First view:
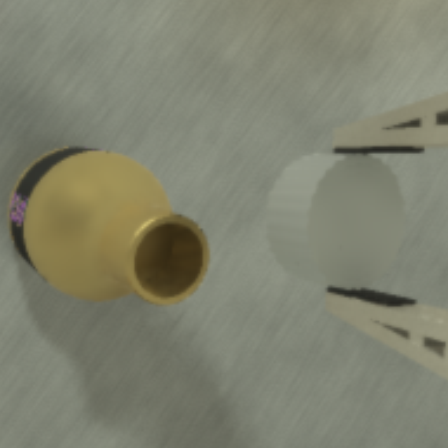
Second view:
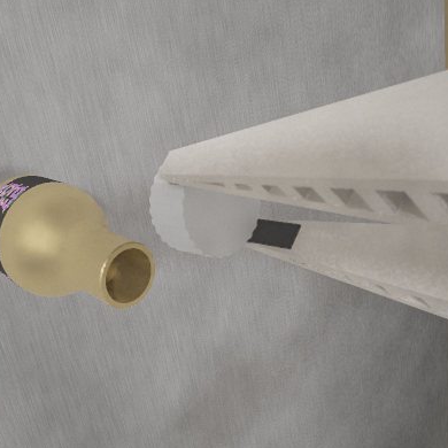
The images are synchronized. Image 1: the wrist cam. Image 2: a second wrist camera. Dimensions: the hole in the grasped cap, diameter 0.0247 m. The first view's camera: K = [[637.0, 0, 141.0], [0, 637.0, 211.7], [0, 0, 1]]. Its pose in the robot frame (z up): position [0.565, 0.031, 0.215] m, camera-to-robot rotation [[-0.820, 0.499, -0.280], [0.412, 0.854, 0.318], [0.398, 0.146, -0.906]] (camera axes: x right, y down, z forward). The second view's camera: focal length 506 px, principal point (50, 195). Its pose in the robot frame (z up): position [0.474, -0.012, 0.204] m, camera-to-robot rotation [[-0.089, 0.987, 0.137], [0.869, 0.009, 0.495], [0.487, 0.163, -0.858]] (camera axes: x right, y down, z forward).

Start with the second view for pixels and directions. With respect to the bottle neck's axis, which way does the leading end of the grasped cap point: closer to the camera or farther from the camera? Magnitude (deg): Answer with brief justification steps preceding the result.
Leading end at (188, 200)
10 mm back along its center line: (215, 202)
If it were straight, that would be at (215, 207)
The difference has a component of 1.4 px closer to the camera
At about 2.58 px/mm, that's 1.4 / 2.58 = 0.5 mm
Its tail end leans asin(0.5 / 10) = 3° that way, so its leading end points farther from the camera
So: Farther, 3 deg
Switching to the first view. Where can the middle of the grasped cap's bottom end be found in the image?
(315, 217)
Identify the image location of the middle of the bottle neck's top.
(169, 260)
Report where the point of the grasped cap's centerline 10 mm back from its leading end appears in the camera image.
(348, 220)
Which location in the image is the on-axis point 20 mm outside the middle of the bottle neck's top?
(209, 280)
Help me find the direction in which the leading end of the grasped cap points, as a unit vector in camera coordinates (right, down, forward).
[-0.48, -0.07, 0.88]
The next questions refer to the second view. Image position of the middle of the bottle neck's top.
(129, 275)
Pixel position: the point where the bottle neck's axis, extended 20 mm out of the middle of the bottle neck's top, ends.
(170, 296)
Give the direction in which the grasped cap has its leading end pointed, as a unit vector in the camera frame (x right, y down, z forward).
[-0.48, -0.05, 0.88]
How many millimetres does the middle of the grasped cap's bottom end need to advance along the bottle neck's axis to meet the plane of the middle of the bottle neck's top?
21.6 mm
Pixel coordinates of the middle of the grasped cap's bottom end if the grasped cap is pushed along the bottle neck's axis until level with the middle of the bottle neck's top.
(140, 189)
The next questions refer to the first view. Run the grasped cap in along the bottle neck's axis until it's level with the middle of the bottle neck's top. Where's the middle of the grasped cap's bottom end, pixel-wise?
(261, 204)
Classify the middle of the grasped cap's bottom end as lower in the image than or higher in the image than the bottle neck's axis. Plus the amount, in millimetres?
Higher, 20.9 mm
